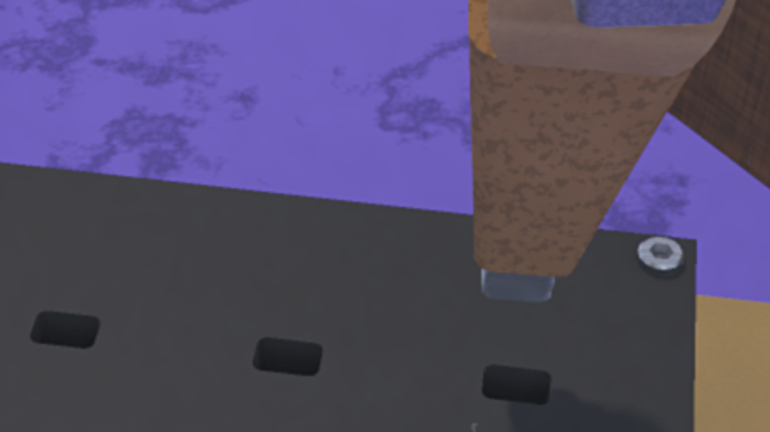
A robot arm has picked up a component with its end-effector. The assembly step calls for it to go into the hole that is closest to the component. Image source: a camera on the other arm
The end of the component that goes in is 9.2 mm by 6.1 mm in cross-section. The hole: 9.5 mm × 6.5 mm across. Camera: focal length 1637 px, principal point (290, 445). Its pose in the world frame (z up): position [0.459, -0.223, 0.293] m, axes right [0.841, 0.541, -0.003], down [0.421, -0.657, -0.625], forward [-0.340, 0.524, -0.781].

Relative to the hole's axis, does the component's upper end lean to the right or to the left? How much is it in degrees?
4 degrees right

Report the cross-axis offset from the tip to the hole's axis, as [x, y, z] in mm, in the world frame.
[3.4, -2.4, 0.0]

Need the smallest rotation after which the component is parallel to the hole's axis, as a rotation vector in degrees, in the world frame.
[-2, -5, 0]

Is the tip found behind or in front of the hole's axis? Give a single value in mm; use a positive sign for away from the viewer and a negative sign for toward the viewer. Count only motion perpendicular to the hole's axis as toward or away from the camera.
+3

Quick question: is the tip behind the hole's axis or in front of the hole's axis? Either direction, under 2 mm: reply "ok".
Behind

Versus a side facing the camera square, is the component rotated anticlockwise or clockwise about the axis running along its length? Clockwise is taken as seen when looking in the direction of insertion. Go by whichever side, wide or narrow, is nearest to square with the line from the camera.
Anticlockwise

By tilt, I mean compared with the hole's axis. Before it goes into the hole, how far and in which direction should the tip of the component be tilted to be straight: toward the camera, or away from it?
4° toward the camera

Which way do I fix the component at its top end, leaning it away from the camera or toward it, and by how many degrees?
Away from the camera, 4°

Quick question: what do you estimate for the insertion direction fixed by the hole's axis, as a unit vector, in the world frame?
[0.00, 0.00, -1.00]

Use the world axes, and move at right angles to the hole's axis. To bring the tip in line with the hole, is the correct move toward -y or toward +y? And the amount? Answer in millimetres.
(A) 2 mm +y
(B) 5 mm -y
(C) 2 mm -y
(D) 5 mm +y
C

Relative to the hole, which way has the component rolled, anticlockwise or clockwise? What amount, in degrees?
6 degrees anticlockwise

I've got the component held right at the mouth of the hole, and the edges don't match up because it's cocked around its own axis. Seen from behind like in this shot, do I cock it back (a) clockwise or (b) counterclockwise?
a
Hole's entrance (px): (516, 384)
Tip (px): (515, 283)
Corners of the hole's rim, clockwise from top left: (484, 363), (552, 371), (549, 406), (480, 397)
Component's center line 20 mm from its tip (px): (541, 179)
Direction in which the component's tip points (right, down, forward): [-0.05, 0.56, 0.83]
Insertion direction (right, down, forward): [0.00, 0.63, 0.78]
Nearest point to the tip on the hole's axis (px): (529, 304)
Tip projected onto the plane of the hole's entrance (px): (503, 363)
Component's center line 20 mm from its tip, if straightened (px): (532, 170)
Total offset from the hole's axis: 4 mm
